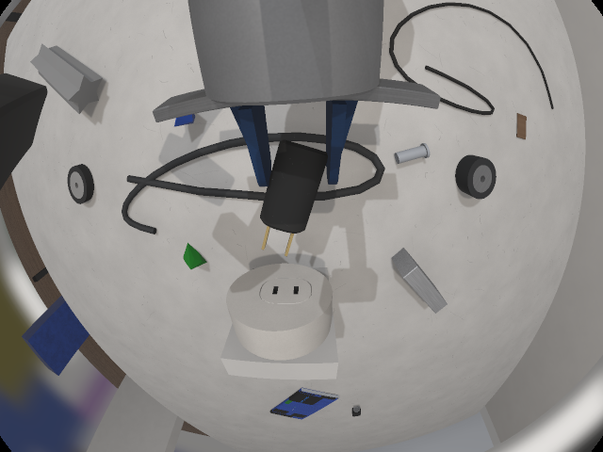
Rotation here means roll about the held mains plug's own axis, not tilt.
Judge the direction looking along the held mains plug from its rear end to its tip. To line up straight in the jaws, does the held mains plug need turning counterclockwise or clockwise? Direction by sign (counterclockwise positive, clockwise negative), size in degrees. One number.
0
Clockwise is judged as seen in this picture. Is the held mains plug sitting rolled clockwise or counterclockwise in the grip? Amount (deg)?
0°
